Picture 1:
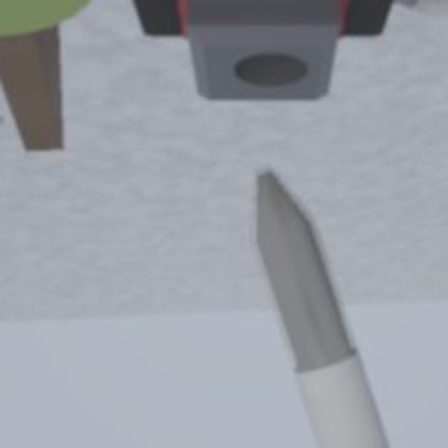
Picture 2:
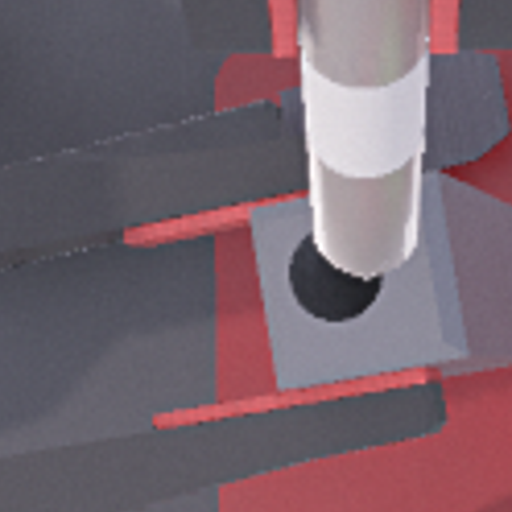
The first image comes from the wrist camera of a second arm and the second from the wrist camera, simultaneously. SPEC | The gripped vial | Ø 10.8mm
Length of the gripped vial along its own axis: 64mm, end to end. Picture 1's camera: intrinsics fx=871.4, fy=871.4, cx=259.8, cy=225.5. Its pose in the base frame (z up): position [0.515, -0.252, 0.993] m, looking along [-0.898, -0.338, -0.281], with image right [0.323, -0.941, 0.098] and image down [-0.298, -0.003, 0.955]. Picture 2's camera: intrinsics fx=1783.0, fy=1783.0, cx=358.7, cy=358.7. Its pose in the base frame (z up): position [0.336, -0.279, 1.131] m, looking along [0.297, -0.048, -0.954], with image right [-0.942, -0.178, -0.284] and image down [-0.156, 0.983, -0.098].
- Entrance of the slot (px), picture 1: (271, 70)
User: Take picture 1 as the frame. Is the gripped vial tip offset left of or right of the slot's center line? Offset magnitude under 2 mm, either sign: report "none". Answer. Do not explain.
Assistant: none
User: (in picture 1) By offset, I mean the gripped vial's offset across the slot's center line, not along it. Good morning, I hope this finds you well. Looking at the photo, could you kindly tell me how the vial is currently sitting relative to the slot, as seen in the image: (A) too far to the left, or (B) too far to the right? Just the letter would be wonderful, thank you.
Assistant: A
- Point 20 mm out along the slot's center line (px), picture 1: (271, 194)
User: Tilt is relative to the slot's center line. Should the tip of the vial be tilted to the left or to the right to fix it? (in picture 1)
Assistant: The tip should be tilted to the right.
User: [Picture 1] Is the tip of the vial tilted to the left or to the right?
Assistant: The tip is tilted to the left.
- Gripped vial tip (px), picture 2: (366, 266)
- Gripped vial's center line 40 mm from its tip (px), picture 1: (341, 408)
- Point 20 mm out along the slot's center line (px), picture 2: (284, 263)
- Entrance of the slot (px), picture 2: (335, 273)
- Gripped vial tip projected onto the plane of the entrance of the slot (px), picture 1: (262, 90)
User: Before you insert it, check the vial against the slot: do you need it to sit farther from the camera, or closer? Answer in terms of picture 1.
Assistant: Closer
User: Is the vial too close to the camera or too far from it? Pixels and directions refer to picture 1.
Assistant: Too far
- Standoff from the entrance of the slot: 13.3 mm
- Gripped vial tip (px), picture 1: (262, 168)
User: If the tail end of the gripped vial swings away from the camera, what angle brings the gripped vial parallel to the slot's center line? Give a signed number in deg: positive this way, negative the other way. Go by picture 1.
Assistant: -18
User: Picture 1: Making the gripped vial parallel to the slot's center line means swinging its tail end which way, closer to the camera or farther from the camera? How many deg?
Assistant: Closer, 18°
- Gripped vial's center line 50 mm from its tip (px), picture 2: (364, 18)
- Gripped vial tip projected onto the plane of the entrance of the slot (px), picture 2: (396, 272)
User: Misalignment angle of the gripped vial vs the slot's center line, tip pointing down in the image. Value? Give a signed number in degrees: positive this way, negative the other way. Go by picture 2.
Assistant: 23
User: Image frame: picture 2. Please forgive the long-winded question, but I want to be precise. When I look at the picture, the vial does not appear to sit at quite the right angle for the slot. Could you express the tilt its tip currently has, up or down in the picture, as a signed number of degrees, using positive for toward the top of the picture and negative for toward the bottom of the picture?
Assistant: -23°
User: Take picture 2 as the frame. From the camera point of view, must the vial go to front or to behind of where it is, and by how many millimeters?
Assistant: To behind, 7.2 mm
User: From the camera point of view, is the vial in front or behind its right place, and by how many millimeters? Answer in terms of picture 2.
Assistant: In front, 7.2 mm
